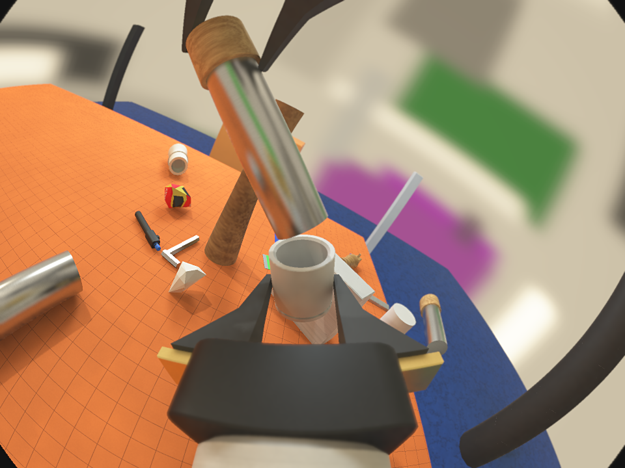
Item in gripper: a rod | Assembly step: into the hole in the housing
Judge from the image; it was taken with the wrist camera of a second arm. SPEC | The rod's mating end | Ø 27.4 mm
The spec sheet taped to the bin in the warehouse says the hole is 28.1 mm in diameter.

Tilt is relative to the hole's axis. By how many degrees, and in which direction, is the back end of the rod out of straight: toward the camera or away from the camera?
13°, away from the camera

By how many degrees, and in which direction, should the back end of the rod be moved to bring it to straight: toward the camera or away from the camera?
13°, toward the camera

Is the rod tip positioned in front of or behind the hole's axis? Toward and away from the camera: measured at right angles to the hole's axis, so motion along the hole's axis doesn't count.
in front

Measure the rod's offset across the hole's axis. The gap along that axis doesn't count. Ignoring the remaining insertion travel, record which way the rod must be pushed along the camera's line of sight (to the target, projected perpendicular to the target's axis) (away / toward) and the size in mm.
Away, 3.0 mm

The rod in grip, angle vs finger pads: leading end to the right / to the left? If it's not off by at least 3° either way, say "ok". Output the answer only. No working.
right

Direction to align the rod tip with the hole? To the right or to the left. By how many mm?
0.6 mm left

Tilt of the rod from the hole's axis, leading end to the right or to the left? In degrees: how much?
23° right

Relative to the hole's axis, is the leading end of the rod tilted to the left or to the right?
right
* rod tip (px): (302, 226)
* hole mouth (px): (301, 250)
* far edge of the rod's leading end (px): (304, 219)
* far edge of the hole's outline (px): (301, 237)
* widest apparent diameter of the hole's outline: 52 px
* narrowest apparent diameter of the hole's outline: 28 px
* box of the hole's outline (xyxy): [275, 237, 327, 265]
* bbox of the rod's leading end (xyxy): [277, 213, 327, 239]
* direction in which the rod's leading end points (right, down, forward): [0.40, 0.88, 0.26]
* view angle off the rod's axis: 78°
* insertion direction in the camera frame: [0.00, 0.88, 0.48]
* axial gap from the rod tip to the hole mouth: 16.2 mm
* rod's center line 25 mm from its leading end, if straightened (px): (301, 176)
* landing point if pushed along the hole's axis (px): (303, 253)
